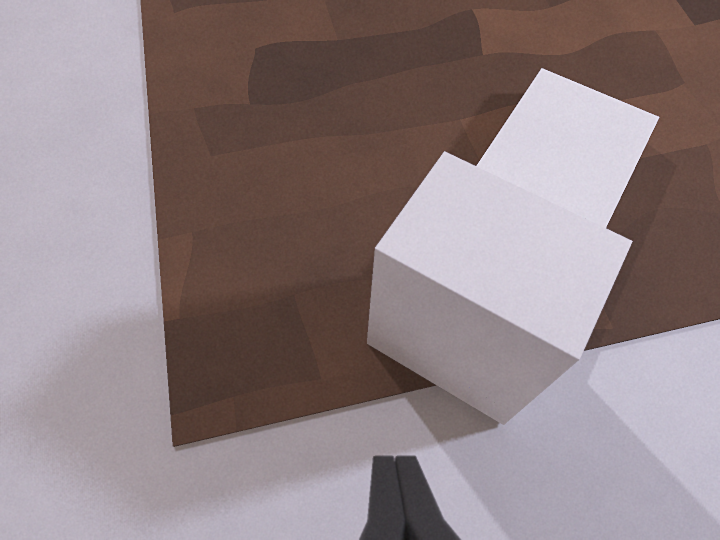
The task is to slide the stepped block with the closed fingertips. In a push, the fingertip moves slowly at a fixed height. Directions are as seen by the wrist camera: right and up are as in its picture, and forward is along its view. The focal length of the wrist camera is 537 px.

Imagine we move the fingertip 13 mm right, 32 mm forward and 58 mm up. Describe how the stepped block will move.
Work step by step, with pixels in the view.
The push goes from [394, 491] to [434, 234].
In the view, it goes mostly up.
The center of mass is at [507, 249]. Projected to the push's height, it's at [540, 186].
The push's line passes left of the center of mass.
Pushing up, left of the center of mass, turns it clockwise.
Answer: It slides, and turns clockwise by about 10° (seen from above).
